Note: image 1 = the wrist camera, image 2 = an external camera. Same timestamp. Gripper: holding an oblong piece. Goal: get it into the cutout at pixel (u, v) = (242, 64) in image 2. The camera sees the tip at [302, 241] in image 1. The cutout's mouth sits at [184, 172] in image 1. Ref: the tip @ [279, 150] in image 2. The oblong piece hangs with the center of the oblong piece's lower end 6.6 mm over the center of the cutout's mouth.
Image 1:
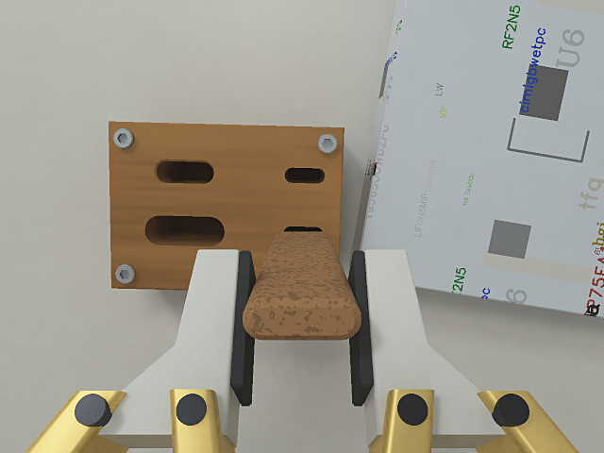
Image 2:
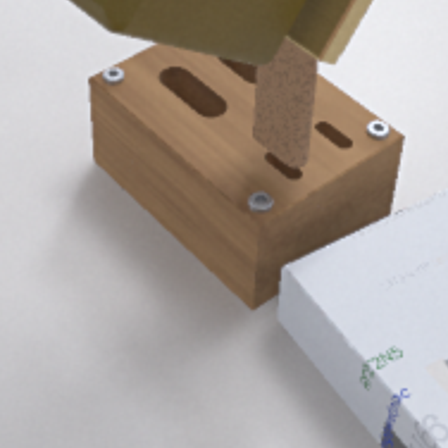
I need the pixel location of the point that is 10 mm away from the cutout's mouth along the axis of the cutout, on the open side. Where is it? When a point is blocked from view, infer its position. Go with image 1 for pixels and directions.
[177, 172]
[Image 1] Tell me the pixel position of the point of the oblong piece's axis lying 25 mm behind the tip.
[302, 254]
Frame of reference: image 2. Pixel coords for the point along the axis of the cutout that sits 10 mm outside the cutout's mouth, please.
[243, 39]
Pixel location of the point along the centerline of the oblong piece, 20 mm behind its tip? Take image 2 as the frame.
[284, 96]
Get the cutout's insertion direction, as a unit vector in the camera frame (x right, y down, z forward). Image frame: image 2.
[0.01, 0.74, 0.67]
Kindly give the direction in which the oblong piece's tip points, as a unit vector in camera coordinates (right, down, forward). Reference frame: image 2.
[0.01, 0.74, 0.67]
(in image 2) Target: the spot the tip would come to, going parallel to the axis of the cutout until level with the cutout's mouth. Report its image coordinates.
[278, 167]
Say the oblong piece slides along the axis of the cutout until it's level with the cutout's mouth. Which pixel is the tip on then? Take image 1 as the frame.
[302, 238]
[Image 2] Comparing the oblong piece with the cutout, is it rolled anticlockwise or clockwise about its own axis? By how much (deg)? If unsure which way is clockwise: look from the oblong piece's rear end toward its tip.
anticlockwise, 1°
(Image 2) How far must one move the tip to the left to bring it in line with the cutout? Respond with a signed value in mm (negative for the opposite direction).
12
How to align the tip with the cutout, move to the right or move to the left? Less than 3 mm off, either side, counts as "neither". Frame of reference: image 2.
left
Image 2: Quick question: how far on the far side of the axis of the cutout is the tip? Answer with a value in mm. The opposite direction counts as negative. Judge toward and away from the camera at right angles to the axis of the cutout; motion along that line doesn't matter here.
-43
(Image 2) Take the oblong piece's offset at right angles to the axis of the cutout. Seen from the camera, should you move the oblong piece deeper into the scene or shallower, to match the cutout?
Deeper
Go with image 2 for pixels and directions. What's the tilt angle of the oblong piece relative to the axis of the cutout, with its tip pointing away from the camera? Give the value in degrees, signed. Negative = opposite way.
0
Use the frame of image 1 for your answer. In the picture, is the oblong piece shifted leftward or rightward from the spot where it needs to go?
It's shifted rightward.
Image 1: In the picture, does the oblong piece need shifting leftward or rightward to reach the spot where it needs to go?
It needs shifting leftward.
